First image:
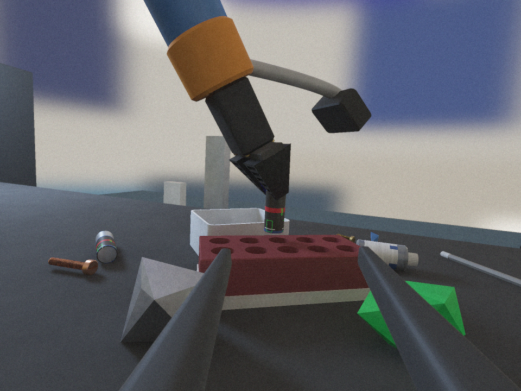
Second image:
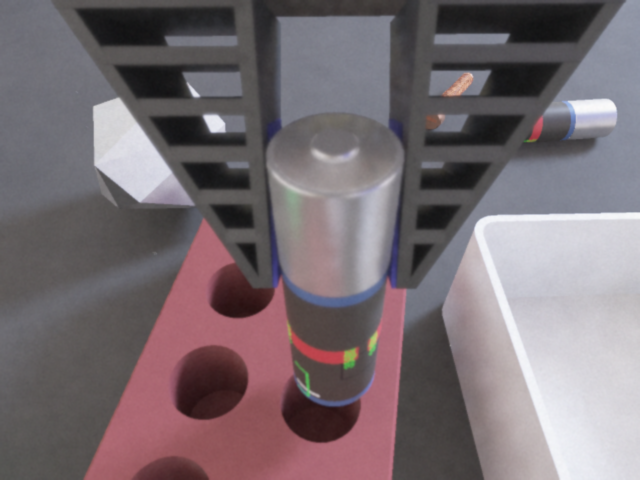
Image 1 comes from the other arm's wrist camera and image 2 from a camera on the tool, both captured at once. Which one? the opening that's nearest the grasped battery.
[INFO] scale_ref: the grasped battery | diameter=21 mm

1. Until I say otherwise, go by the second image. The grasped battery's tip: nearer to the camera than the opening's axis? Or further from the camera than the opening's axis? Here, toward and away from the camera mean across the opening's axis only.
further
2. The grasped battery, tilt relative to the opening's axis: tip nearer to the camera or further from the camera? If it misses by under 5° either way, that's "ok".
ok
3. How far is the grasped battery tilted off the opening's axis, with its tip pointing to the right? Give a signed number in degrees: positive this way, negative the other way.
3.1
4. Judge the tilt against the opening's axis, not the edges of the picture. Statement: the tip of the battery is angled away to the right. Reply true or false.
true
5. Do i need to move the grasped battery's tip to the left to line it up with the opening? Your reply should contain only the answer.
yes
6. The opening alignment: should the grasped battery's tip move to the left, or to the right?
left
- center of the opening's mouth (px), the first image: (278, 240)
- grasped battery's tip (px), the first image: (273, 230)
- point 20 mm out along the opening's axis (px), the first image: (279, 221)
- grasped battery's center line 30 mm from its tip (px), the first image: (275, 203)
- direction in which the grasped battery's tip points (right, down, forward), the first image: [-0.05, 0.98, 0.17]
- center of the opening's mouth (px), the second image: (320, 401)
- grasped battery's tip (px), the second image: (333, 367)
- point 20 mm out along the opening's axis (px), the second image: (323, 367)
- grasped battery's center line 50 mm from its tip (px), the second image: (334, 237)
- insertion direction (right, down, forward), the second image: [-0.03, 0.65, 0.76]
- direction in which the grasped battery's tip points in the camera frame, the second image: [0.02, 0.67, 0.74]
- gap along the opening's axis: 9.7 mm
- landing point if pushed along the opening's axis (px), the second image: (332, 383)
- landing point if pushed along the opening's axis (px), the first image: (273, 239)
